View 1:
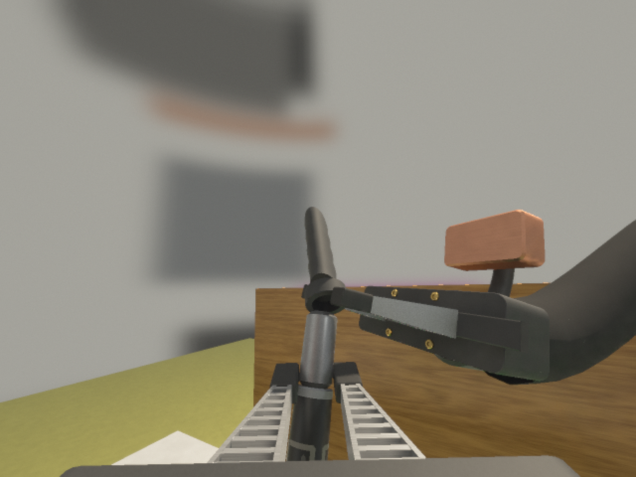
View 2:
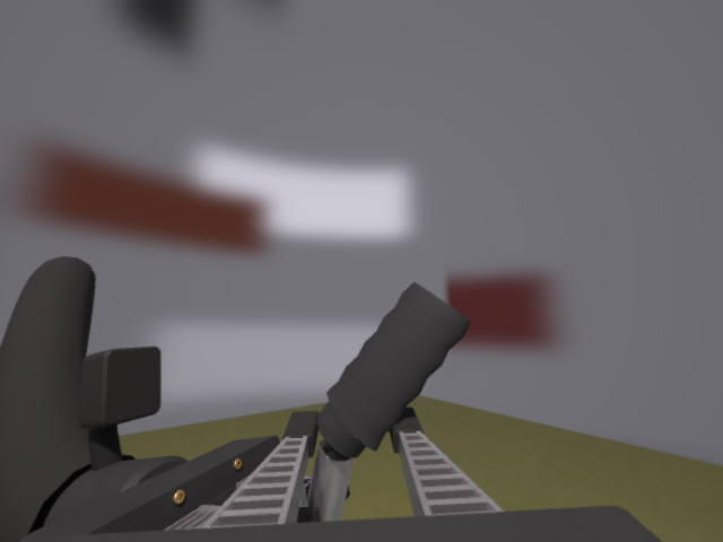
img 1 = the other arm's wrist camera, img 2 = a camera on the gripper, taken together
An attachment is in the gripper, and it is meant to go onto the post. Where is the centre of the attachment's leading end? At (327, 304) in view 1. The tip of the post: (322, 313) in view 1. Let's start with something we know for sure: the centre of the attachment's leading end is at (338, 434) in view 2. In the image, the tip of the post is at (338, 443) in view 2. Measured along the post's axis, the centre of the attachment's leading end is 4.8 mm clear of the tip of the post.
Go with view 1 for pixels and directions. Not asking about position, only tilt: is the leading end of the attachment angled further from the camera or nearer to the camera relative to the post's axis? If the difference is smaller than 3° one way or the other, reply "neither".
Nearer

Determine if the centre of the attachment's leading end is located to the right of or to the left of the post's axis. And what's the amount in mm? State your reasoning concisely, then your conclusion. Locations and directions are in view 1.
Leading end at (327, 304), post at (322, 313)
Gap along the axis ≈ 4.8 mm
Pushed straight on, it lands at (326, 313)
Its miss has a component of 3.6 px to the right
Scale that way ≈ 1.99 px/mm
Offset = 3.6 / 1.99 = 1.8 mm
So: 1.8 mm right

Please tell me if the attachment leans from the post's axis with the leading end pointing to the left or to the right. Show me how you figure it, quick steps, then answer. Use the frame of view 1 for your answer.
Leading end at (327, 304)
50 mm back along its center line: (317, 239)
If it were straight, that would be at (335, 220)
The difference has a component of 16.0 px to the left
At about 1.59 px/mm, that's 16.0 / 1.59 = 10.1 mm
Its rear end leans asin(10.1 / 50) = 12° that way, so its leading end points to the right
So: Right

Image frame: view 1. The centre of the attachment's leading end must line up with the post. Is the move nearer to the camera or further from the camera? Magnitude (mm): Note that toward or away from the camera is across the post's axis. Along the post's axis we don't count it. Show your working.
View 1: leading end at (327, 304), post at (322, 313)
View 2: leading end at (338, 434), post at (338, 443)
Let g be the gap along the axis, d the offset away from view 1's camera, and s the offset to the right in view 1
s ≈ 1.8 mm
In view 1 it looks 4.7 mm out along the axis: 0.99 g - 0.17 d = 4.7
In view 2 it looks -0.5 mm across the axis (right is positive): 0.93 d - 0.37 s = -0.5
Solving: g = 4.8 mm, d = 0.2 mm
So: 0.2 mm nearer
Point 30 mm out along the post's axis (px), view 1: (328, 258)
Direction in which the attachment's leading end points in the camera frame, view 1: [0.09, 0.66, -0.74]
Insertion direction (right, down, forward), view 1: [-0.12, 0.89, -0.44]
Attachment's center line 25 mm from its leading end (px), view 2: (376, 385)
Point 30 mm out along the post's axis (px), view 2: (353, 372)
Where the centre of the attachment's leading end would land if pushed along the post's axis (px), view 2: (336, 445)

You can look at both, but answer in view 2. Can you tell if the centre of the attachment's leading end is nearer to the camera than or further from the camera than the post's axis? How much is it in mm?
1.7 mm nearer

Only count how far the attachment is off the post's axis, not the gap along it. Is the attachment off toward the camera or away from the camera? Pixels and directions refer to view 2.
toward the camera
